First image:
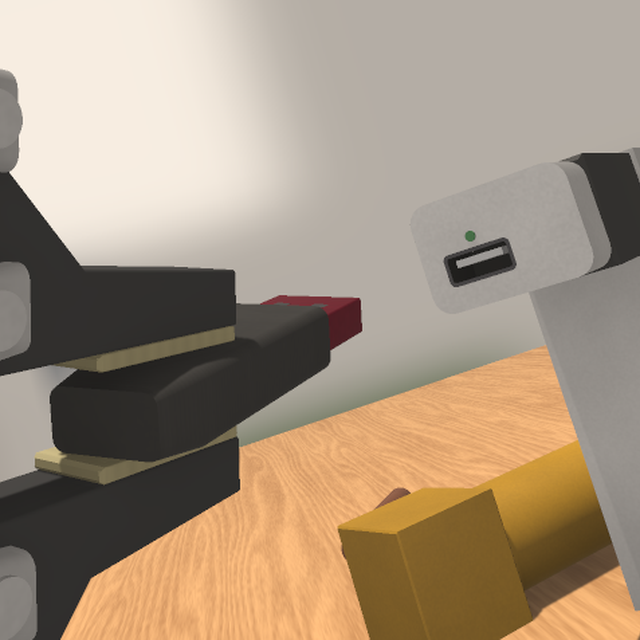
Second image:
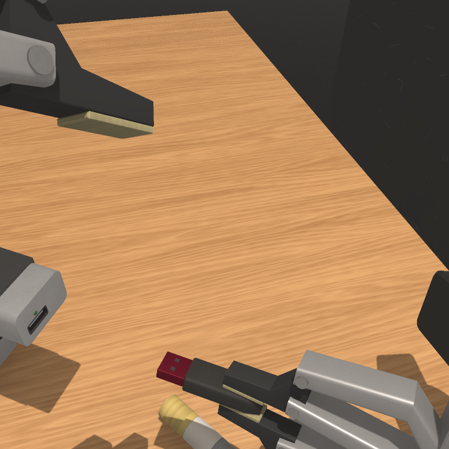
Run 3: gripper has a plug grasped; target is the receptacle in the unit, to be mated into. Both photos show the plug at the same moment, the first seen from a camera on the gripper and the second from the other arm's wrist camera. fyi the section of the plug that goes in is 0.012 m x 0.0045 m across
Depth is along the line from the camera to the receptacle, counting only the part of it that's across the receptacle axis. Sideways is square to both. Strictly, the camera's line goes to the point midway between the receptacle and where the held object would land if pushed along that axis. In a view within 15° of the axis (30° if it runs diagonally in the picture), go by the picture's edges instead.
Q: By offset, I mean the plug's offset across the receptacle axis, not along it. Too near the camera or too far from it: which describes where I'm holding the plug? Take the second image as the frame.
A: Too far from it.
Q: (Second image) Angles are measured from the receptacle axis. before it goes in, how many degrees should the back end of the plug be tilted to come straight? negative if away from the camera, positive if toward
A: +6°
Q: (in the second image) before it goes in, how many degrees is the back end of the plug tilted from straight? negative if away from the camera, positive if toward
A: -6°
